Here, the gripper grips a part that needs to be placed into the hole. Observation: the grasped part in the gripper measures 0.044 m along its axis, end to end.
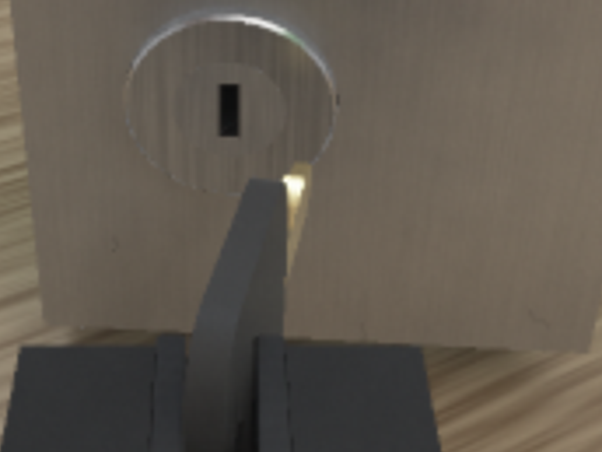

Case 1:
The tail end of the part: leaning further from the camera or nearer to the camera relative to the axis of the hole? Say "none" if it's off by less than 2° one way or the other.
Nearer

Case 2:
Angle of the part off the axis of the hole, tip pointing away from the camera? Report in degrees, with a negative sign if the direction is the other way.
4

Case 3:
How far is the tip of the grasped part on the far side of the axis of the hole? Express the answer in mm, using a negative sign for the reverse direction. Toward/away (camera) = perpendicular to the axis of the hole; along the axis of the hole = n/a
0.2

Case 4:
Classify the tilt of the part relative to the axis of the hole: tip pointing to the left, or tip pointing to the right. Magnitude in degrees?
Right, 9°

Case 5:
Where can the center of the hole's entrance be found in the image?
(229, 110)

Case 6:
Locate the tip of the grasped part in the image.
(303, 171)

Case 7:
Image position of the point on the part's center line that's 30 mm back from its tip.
(243, 363)

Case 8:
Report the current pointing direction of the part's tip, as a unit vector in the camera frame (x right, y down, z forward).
[0.23, -0.42, 0.88]

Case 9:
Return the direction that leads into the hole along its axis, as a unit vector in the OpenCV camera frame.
[0.07, -0.50, 0.86]

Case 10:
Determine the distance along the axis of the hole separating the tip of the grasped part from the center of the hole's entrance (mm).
10.1 mm

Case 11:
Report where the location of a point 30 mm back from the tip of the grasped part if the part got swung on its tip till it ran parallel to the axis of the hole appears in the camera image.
(299, 391)

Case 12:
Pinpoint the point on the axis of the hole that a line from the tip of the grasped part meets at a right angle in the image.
(223, 164)

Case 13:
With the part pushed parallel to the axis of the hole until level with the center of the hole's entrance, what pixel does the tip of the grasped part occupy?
(303, 117)

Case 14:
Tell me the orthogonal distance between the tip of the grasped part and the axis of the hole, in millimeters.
8.4 mm
